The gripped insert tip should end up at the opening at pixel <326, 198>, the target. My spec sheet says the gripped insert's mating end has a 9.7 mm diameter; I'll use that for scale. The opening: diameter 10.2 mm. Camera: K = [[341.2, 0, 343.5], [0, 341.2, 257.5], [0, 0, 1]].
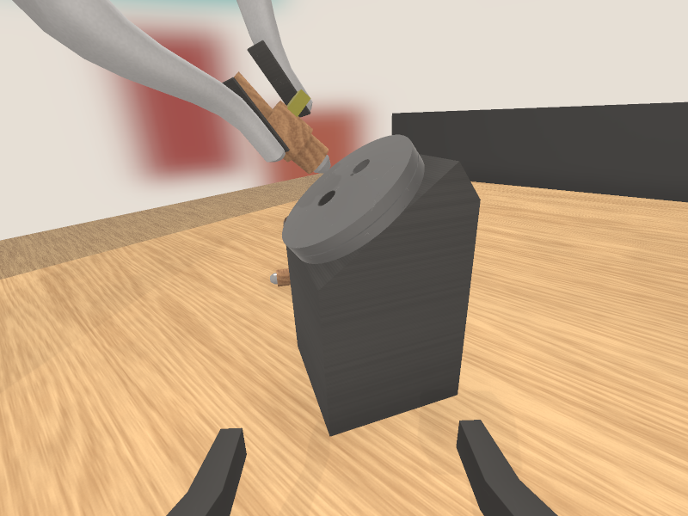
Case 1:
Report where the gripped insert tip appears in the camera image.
(327, 169)
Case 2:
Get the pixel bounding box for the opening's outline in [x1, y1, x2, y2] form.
[318, 190, 334, 205]
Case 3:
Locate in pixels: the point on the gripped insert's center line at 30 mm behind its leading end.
(274, 123)
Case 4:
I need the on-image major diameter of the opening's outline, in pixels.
21 px
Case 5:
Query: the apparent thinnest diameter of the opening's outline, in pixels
7 px
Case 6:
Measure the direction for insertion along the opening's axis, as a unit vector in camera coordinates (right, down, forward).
[0.59, 0.64, 0.49]
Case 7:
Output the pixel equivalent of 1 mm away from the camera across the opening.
0.7
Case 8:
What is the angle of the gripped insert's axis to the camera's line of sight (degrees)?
75°
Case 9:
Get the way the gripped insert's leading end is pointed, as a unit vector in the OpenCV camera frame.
[0.73, 0.52, 0.44]
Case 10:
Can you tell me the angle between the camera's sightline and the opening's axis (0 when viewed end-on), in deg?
70°
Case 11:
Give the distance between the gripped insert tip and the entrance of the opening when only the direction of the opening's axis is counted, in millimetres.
11.2 mm
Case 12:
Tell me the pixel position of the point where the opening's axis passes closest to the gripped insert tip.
(311, 180)
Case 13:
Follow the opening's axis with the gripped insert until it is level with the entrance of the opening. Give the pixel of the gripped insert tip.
(341, 187)
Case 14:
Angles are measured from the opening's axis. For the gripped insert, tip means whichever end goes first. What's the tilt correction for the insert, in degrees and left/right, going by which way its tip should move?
11° left
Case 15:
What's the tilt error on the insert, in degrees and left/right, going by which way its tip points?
11° right
